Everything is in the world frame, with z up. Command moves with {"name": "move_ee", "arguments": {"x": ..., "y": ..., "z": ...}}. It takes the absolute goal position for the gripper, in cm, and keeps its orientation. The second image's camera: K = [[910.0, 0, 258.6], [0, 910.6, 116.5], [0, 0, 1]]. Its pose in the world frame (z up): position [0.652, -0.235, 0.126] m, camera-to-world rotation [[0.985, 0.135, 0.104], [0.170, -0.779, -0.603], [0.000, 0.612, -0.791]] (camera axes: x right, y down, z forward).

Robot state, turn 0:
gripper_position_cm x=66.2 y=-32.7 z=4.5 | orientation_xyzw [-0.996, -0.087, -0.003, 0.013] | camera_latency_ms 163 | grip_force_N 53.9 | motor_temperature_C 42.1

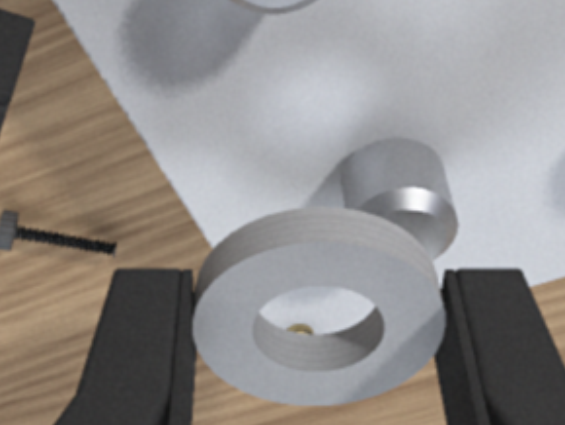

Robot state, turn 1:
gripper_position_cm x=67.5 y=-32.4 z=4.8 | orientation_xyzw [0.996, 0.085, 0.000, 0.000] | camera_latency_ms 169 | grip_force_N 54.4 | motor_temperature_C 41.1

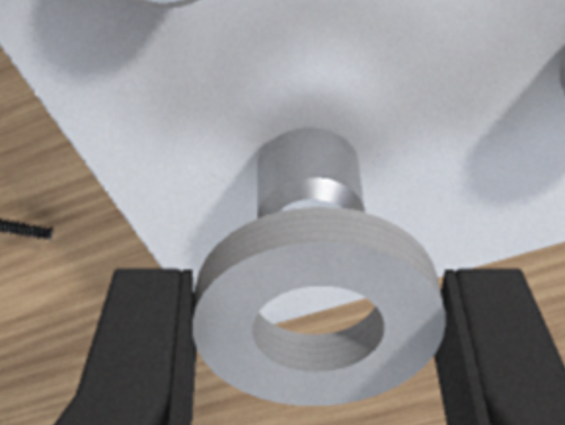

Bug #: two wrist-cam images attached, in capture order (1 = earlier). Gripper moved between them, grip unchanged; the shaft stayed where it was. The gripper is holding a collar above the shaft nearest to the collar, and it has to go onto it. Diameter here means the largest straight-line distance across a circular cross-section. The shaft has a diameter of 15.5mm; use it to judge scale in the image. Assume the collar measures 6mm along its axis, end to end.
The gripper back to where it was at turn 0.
{"name": "move_ee", "arguments": {"x": 66.2, "y": -32.7, "z": 4.5}}
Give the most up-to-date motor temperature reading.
41.1 C
